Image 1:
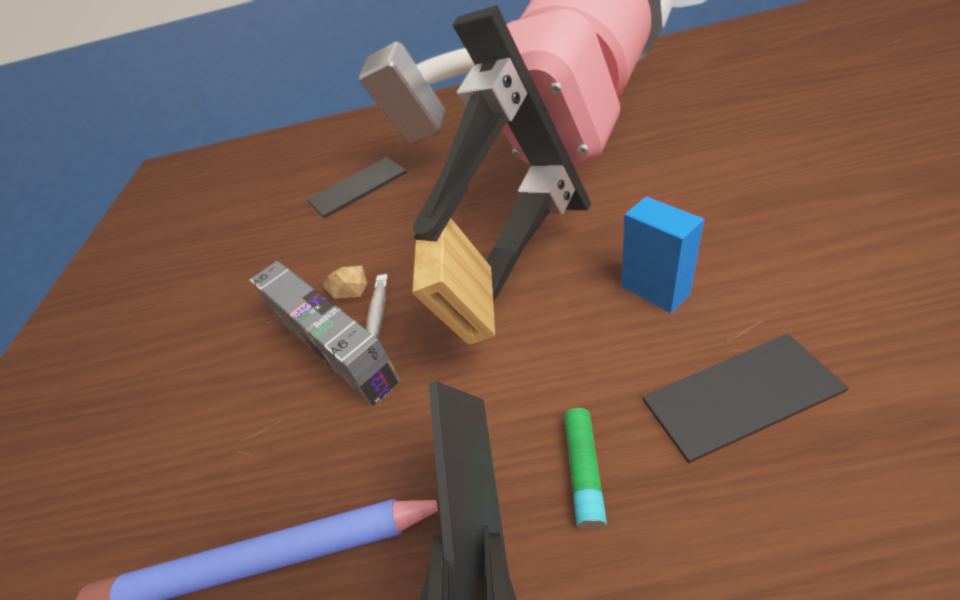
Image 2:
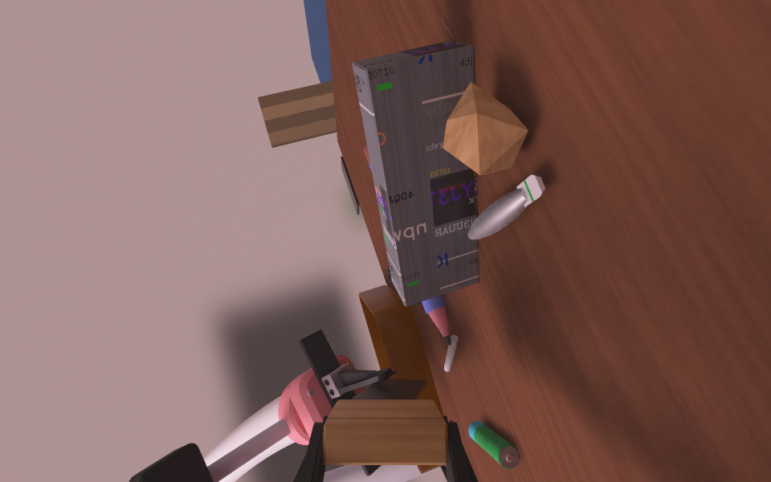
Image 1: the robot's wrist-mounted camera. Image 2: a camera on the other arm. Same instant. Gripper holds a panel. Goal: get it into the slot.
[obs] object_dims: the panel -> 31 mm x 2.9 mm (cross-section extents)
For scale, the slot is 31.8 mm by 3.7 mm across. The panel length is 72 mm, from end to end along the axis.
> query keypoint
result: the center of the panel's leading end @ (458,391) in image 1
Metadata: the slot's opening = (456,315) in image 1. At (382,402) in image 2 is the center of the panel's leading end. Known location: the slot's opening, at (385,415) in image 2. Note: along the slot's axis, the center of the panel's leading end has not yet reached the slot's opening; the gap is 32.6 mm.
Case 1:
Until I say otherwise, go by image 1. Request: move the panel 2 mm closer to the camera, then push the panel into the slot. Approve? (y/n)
No. That move goes the wrong way. Tilt the panel's rear end 6° left and 9° closer to the camera, pivoting on its leading end. Shift the panel 2 mm farther from the camera. Then push it straight in.

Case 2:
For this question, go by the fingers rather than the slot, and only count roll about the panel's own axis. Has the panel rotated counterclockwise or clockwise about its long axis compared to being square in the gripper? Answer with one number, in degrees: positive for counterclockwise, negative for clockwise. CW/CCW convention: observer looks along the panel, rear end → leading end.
30
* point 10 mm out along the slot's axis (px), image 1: (456,338)
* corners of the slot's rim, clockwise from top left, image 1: (429,295), (438,291), (480,334), (472,336)
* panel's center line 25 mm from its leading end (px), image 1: (467,469)
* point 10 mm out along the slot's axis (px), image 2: (385,410)
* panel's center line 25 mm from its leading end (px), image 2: (391,393)
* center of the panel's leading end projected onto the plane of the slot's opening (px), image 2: (381,419)
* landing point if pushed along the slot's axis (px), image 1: (457,312)

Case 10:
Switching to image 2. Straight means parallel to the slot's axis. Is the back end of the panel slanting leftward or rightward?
It slants rightward.

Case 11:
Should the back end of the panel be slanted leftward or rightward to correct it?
It should be slanted leftward.

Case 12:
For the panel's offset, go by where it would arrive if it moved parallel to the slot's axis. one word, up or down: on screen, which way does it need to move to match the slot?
up

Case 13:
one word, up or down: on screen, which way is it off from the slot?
down
